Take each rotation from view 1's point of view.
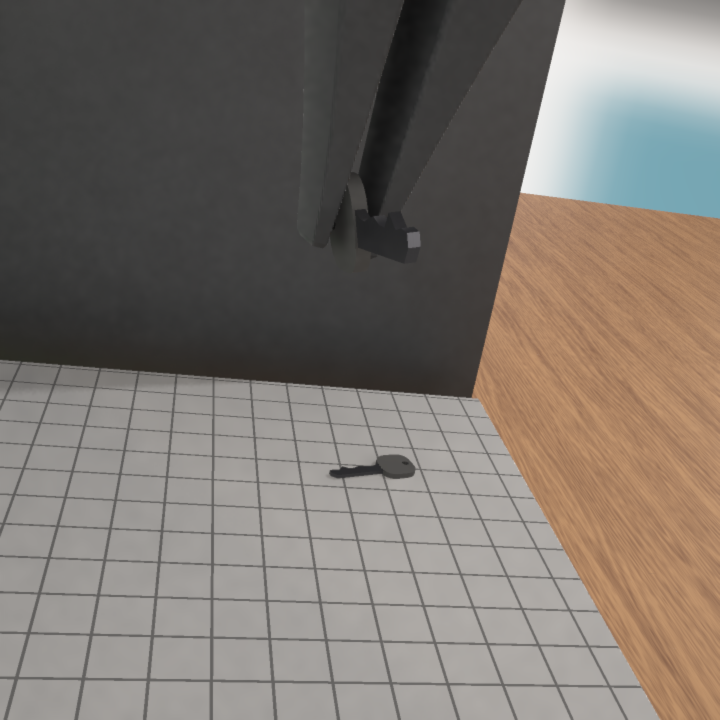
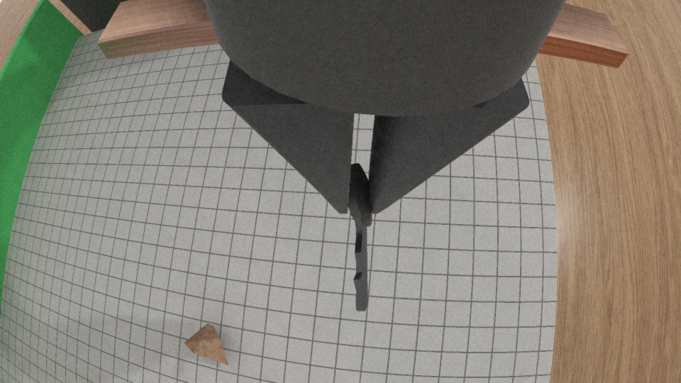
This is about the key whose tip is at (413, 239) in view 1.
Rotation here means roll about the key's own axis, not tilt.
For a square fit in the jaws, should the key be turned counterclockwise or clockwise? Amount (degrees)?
clockwise, 20 deg
